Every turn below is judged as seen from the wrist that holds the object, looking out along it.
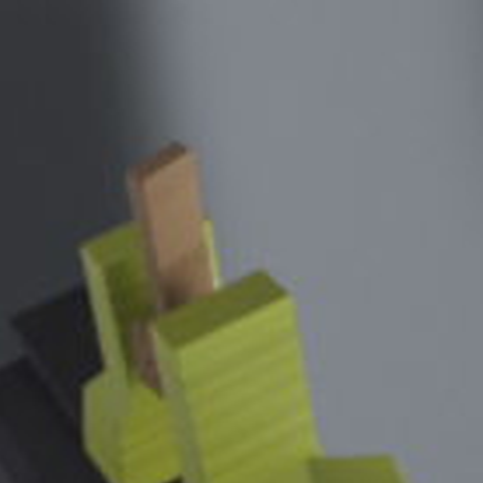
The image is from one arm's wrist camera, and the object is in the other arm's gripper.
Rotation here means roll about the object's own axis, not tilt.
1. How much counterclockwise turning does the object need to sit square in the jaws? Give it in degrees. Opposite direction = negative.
11.3
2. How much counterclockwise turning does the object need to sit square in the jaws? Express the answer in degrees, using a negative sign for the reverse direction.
11.3
